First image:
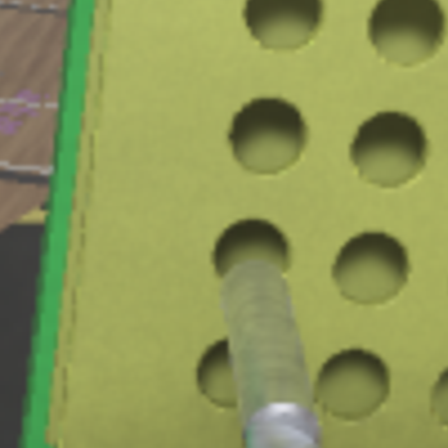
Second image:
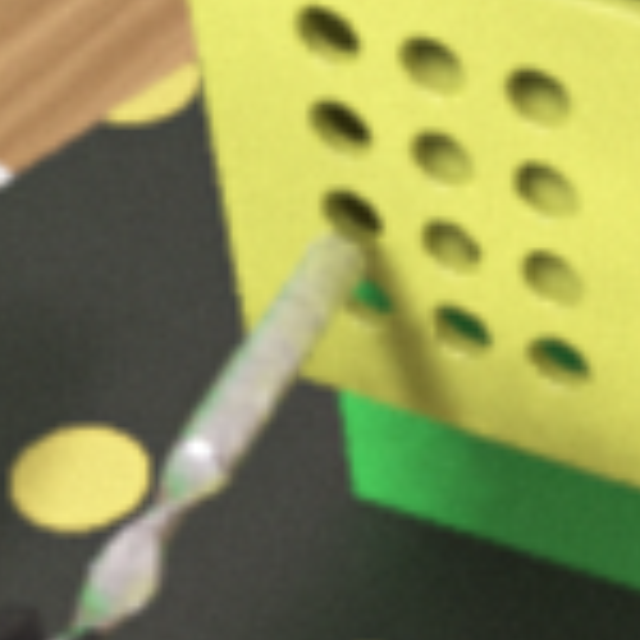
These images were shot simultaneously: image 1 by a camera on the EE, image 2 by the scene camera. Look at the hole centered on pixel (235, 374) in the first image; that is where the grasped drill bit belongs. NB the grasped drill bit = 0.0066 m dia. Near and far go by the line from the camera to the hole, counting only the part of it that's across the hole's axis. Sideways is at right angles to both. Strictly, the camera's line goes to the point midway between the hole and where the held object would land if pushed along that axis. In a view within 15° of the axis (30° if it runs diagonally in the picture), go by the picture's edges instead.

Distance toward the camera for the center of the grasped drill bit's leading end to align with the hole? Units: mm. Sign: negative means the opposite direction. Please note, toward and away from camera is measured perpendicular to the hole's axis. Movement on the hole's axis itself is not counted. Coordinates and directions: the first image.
-8.6
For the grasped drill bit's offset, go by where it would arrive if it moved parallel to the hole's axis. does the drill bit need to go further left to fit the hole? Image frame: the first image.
yes
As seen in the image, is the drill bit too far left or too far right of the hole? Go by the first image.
Too far right
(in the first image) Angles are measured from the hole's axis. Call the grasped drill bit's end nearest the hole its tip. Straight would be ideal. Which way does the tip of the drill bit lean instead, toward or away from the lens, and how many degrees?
Toward the lens, 6°
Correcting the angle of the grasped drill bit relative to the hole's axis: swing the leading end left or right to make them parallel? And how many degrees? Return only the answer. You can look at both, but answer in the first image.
Left, 5°
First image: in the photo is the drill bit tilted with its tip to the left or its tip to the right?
right
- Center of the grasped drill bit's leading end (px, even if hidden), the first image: (253, 288)
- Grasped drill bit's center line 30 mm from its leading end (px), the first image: (281, 432)
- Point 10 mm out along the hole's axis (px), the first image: (247, 408)
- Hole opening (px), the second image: (363, 302)
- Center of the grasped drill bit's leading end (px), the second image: (343, 250)
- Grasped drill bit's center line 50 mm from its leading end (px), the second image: (111, 599)
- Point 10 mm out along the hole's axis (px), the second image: (321, 359)
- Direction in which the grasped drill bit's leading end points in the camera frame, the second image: [0.44, -0.81, 0.38]
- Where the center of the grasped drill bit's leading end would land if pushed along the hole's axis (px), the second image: (355, 235)
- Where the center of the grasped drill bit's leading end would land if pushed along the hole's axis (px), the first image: (250, 280)
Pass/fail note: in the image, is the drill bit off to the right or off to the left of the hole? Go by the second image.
Off to the left
